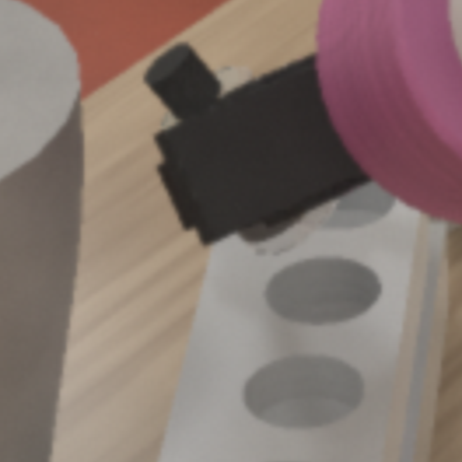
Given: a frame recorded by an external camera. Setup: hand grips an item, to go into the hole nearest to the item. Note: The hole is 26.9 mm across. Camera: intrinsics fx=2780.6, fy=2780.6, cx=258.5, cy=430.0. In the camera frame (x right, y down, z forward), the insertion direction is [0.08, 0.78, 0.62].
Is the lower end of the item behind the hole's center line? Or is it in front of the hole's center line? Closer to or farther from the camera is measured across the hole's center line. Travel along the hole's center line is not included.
behind

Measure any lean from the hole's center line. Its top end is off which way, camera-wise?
Away from the camera.

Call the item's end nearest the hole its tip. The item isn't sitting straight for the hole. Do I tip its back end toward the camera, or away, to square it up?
Toward

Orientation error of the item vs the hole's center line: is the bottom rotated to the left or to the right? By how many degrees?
32° right
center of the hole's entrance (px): (323, 290)
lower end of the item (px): (299, 219)
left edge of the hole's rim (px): (264, 294)
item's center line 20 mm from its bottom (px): (246, 157)
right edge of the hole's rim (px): (381, 285)
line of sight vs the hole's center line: 55°
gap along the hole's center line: 16 mm
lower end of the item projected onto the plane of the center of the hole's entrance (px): (303, 276)
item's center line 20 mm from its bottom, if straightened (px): (293, 144)
